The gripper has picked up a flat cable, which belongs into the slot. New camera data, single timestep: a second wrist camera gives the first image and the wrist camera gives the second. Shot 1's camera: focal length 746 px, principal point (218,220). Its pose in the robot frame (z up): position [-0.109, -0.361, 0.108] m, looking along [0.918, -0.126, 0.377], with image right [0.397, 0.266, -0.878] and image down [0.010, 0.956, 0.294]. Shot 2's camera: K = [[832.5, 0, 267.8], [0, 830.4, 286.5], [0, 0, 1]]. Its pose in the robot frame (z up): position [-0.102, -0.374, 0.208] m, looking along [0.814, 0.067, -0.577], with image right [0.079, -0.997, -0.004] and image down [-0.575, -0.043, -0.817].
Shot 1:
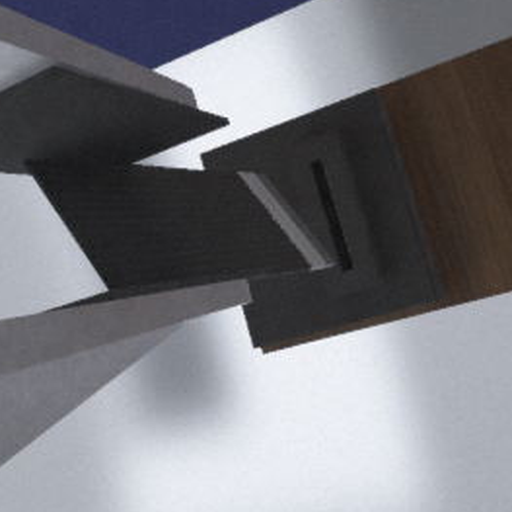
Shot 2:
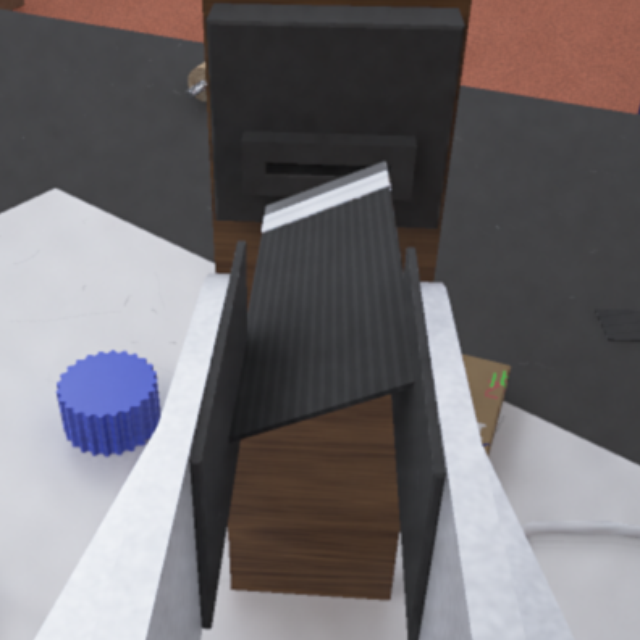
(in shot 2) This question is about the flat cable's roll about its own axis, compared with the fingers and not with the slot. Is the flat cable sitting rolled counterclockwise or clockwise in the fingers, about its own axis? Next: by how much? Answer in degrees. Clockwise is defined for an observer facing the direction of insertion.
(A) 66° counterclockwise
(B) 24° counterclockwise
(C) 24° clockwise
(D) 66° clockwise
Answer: B
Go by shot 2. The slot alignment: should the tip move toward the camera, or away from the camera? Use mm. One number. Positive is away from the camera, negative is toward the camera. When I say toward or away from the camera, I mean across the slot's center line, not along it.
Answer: 3.1
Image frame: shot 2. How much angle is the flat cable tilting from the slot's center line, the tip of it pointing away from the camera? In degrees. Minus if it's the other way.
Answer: 7
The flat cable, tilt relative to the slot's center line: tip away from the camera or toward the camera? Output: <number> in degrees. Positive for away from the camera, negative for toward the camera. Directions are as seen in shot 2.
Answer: 7
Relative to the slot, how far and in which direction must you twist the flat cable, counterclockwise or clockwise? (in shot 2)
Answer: Twist it 24° clockwise.
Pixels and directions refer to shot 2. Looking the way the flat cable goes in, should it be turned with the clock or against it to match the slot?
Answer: With it
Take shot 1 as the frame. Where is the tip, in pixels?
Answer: (297,219)
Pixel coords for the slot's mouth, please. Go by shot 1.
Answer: (331,214)
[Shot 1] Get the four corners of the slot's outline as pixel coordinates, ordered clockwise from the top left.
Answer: (310,161), (320,158), (353,268), (342,271)
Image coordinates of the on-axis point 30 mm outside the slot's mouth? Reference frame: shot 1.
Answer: (279,210)
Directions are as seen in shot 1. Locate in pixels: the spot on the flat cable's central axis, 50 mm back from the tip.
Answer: (120,225)
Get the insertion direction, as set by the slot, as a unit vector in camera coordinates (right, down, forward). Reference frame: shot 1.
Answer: [0.40, 0.01, 0.92]
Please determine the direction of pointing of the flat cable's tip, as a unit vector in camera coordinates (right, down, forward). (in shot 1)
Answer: [0.50, -0.01, 0.87]
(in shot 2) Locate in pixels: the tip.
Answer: (325,186)
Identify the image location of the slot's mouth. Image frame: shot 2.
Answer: (327,171)
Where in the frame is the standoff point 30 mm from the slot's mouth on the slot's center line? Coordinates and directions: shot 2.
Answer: (322,268)
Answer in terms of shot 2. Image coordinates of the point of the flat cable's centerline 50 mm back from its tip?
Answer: (321,362)
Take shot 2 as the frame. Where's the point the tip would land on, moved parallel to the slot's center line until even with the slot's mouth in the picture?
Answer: (327,154)
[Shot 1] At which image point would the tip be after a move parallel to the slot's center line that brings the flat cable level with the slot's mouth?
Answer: (315,220)
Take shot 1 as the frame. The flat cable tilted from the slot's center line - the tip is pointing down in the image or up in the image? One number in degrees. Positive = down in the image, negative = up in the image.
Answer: -2
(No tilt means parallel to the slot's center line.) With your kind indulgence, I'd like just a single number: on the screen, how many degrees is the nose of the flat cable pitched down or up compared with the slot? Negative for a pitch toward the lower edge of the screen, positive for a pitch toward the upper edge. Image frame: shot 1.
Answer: +2°
